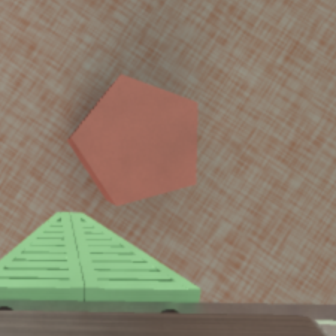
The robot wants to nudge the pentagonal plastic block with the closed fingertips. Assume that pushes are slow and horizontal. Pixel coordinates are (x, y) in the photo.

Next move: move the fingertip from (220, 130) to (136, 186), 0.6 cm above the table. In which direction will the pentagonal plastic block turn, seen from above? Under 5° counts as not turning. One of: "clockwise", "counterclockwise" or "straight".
clockwise
